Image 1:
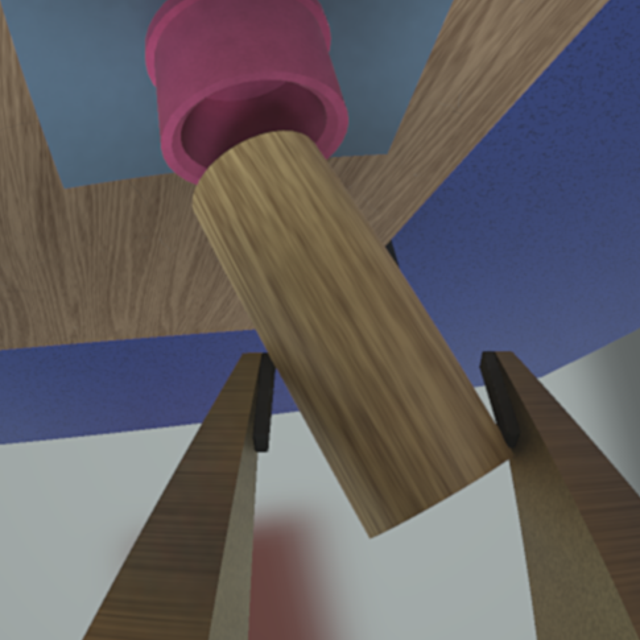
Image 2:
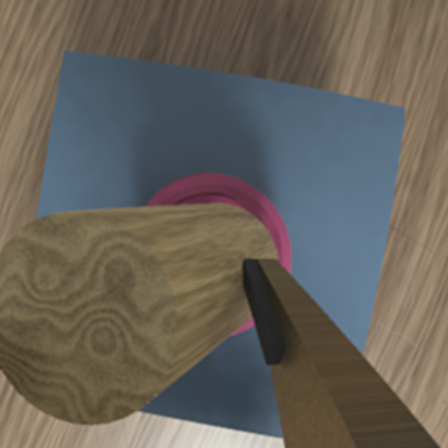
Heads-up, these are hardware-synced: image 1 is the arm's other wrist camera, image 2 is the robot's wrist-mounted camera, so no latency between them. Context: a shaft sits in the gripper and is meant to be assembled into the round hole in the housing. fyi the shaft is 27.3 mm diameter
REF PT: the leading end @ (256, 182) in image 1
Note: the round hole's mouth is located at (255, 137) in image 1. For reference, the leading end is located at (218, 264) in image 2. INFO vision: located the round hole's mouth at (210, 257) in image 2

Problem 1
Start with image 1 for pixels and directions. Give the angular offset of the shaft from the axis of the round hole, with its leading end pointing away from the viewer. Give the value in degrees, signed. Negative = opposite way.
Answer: 1
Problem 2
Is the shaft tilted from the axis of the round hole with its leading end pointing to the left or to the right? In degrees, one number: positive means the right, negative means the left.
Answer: -17
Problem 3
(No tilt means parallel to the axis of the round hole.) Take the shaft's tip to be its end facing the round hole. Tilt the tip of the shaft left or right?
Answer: Right
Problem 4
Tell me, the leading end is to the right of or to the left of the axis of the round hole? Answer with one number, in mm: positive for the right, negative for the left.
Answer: -2
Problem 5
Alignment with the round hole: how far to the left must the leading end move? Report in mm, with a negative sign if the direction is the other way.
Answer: -2
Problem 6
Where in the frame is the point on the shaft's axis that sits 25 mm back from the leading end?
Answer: (316, 282)
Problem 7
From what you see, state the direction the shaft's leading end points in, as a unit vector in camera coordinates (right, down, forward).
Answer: [-0.47, -0.84, 0.28]
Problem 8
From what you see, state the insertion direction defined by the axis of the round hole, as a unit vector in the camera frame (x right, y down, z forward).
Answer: [-0.20, -0.94, 0.28]
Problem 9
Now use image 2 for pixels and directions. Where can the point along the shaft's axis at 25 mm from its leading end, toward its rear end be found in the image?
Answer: (183, 278)
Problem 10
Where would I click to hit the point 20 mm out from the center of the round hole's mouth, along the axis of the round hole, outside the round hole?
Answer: (211, 264)
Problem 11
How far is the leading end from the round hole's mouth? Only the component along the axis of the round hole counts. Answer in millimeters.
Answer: 12 mm
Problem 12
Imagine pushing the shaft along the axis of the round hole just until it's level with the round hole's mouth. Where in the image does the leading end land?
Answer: (216, 260)
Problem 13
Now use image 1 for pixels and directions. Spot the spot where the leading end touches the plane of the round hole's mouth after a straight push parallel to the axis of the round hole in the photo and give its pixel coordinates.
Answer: (248, 136)
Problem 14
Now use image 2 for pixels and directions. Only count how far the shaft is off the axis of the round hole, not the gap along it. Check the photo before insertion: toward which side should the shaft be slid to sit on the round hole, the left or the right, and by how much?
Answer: The left, 2 mm
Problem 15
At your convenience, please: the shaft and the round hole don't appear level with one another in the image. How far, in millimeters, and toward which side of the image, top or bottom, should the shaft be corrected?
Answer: Toward the top, 1 mm
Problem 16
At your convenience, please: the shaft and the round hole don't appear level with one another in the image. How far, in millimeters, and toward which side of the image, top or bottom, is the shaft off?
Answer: Toward the bottom, 1 mm
